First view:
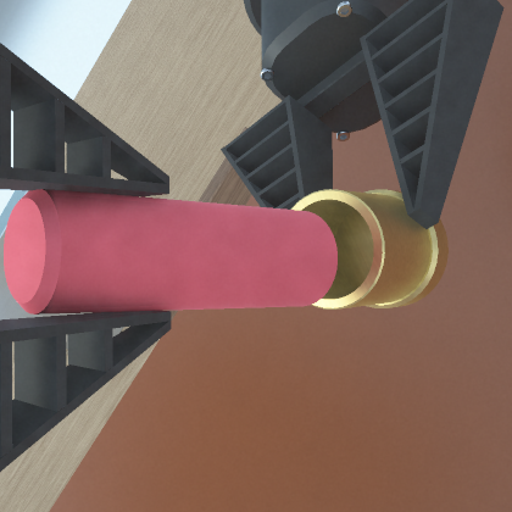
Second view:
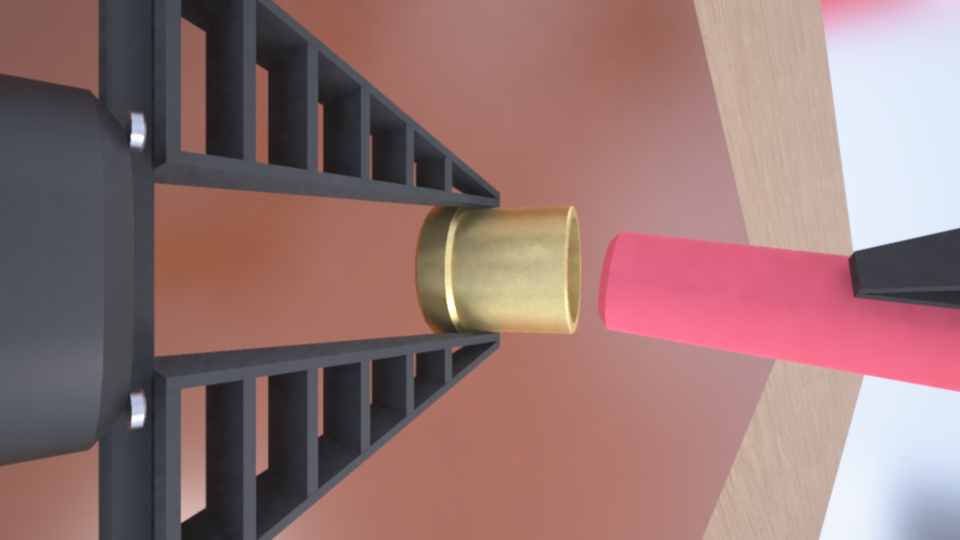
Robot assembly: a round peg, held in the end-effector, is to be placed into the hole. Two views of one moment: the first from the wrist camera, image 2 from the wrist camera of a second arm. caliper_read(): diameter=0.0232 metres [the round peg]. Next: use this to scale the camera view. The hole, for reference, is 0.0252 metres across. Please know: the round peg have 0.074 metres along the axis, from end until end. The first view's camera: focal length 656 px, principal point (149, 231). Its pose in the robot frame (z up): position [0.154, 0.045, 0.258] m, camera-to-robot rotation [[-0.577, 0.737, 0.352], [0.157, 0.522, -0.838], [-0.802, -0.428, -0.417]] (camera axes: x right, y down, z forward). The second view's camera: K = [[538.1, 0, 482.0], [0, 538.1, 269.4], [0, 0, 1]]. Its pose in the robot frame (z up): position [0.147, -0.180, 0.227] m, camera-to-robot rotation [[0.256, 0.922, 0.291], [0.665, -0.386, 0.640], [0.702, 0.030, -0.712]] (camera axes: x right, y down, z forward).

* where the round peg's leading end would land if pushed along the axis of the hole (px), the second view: (575, 279)
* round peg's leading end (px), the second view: (607, 279)
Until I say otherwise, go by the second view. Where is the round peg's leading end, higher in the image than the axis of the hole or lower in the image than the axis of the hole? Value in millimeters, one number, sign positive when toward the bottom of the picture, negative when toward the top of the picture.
2.2
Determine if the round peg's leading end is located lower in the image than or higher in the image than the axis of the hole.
lower
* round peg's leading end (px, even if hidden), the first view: (305, 258)
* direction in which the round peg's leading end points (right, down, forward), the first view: [0.83, 0.04, 0.56]
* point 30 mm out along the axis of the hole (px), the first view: (253, 249)
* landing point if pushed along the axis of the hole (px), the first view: (322, 258)
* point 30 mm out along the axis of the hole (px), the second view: (710, 269)
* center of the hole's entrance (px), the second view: (574, 269)
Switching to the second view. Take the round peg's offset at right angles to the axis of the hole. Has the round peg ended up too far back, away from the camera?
Yes
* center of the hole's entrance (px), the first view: (326, 249)
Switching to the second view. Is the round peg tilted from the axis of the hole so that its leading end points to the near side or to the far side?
far side
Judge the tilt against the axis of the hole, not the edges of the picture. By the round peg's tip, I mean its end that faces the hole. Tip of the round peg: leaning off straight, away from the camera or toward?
Away
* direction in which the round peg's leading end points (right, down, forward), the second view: [-0.92, -0.14, 0.38]
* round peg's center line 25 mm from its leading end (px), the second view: (722, 295)
